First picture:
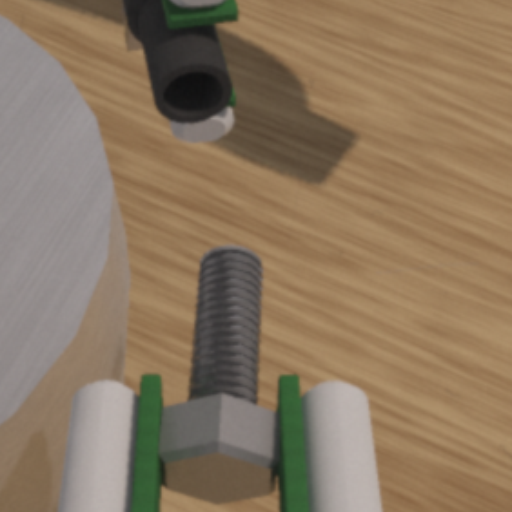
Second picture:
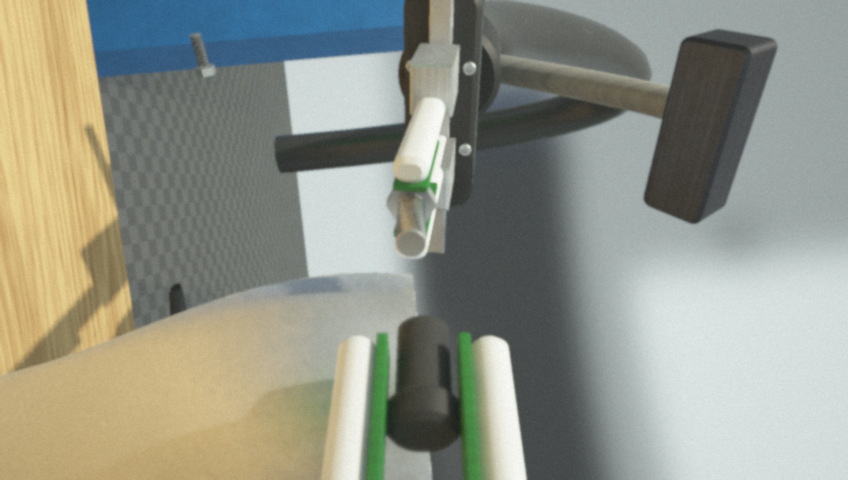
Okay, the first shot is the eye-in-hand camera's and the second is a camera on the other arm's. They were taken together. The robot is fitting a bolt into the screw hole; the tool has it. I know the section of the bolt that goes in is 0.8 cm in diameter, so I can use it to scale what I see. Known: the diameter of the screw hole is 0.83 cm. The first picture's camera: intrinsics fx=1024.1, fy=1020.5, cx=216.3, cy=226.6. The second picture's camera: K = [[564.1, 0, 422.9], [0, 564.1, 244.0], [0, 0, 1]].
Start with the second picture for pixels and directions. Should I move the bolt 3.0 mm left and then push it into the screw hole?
No. That move goes the wrong way. Tilt the bolt's tail end 14 degrees closer to the camera, pivoting on its tip. Shift the bolt 3.0 mm right. Then guide it straight in.
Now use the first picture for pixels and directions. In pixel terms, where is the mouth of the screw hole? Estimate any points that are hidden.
[193, 94]
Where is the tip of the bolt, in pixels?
[231, 263]
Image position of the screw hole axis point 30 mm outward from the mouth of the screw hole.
[235, 263]
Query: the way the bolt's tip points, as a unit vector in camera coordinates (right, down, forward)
[0.06, -0.77, 0.63]
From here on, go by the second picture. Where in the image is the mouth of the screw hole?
[423, 332]
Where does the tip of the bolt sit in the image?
[411, 244]
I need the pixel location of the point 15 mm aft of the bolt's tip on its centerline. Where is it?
[411, 217]
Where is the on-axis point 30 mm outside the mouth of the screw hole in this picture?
[423, 237]
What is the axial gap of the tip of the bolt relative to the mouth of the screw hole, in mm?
27.5
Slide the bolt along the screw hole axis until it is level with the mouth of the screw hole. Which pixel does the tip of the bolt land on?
[409, 331]
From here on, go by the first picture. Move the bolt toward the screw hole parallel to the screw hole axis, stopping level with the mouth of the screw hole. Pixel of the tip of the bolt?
[194, 110]
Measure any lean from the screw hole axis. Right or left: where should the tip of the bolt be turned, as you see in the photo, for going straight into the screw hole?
left
